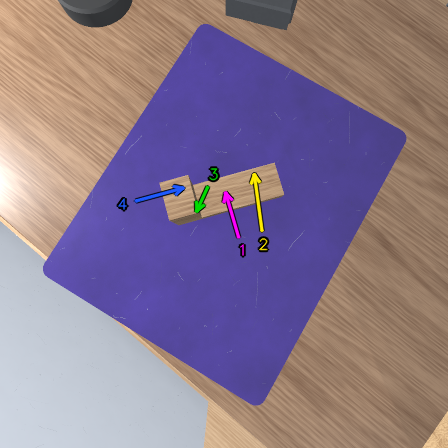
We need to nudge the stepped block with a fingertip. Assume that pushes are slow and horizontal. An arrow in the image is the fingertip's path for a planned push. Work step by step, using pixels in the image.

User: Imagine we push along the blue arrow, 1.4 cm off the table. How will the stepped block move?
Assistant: Center of mass: (208, 197)
Path: (136, 200) to (182, 188)
Looking along the push, its line passes 1.8 cm left of the center of mass.
Pushing on the left turns it clockwise.
Answer: It slides, and turns clockwise by about 15° (seen from above).
